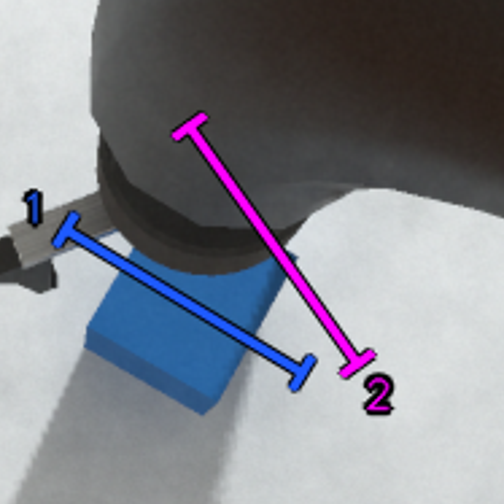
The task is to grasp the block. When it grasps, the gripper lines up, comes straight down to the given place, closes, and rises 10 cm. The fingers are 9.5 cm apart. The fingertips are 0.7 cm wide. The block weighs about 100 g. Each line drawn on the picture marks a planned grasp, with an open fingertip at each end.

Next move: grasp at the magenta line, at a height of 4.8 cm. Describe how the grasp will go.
The fingers miss it, and close on air.
